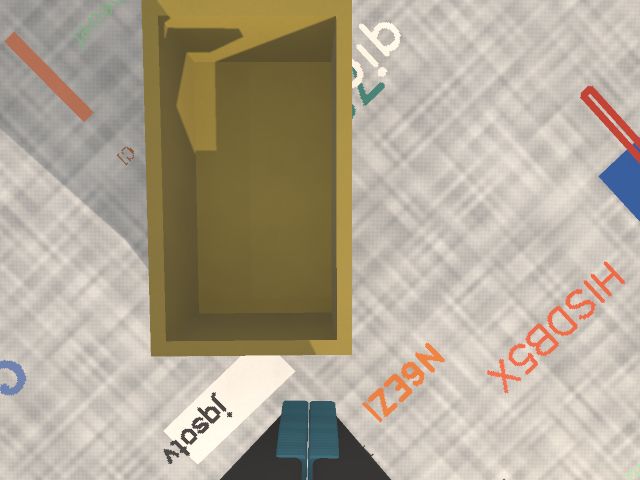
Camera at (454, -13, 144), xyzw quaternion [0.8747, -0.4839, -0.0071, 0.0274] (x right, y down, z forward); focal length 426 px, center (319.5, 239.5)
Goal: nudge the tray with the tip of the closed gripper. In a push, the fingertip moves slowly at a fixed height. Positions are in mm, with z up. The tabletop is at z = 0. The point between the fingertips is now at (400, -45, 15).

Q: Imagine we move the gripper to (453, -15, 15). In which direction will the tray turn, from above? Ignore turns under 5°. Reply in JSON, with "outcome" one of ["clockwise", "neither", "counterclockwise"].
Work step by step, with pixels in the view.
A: The push goes from (308, 418) to (317, 222).
In the view, it goes mostly up.
The center of mass is at (259, 187).
The push's line passes right of the center of mass.
Pushing up, right of the center of mass, turns it counterclockwise.
Answer: {"outcome": "counterclockwise"}

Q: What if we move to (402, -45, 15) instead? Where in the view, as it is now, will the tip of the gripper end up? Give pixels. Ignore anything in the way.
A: (311, 415)
